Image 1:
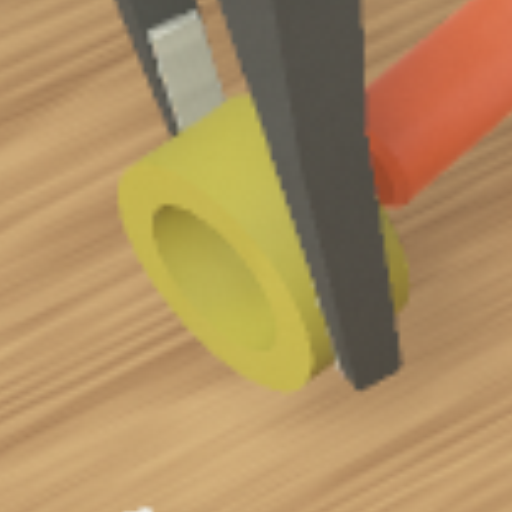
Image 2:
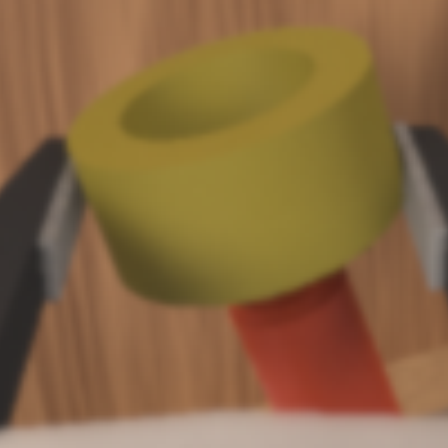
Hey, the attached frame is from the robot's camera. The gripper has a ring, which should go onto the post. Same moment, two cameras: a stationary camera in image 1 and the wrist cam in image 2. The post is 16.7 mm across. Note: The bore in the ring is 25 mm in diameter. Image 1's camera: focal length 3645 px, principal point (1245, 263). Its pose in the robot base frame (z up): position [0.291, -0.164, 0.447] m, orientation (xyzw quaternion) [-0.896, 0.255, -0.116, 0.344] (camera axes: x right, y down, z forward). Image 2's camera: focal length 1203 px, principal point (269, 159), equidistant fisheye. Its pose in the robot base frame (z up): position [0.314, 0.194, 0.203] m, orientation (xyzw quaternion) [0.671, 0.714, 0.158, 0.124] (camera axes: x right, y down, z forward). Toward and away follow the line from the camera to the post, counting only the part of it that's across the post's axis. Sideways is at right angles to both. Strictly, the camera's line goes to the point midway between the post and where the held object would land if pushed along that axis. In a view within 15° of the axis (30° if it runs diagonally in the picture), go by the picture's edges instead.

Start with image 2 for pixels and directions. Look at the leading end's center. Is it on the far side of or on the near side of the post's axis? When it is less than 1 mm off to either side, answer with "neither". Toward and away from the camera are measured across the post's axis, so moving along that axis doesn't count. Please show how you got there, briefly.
Image 2: leading end at (258, 221), post at (282, 280)
Image 1: leading end at (314, 207), post at (358, 169)
Let g be the gap along the axis, d the offset away from image 2's camera, and s the offset to the right in image 2
s ≈ 0.1 mm
In image 2 it looks 8.1 mm out along the axis: 0.88 g + 0.47 d = 8.1
In image 1 it looks 0.1 mm across the axis (down is positive): 0.72 d - 0.69 s = 0.1
Solving: g = 9.1 mm, d = 0.2 mm
Answer: neither
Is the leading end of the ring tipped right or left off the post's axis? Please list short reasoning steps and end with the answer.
Leading end at (258, 221)
10 mm back along its center line: (236, 153)
If it were straight, that would be at (230, 154)
The difference has a component of 5.9 px right
At about 8.01 px/mm, that's 5.9 / 8.01 = 0.7 mm
Its rear end leans asin(0.7 / 10) = 4° that way, so its leading end points left
Answer: Left
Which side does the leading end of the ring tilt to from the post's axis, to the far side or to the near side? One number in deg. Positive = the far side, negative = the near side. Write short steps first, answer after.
If it were straight, the ring would be seen about 65° from end-on
It's seen about 63° from end-on
Its rear end leans 65 - 63 = 2° to the near side, so its leading end points to the far side
Answer: +2
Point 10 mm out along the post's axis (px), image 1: (310, 210)
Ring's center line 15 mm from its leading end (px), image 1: (234, 265)
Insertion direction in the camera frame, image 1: [0.55, -0.61, 0.58]
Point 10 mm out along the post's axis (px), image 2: (256, 216)
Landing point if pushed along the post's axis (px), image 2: (283, 279)
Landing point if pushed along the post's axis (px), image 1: (358, 169)
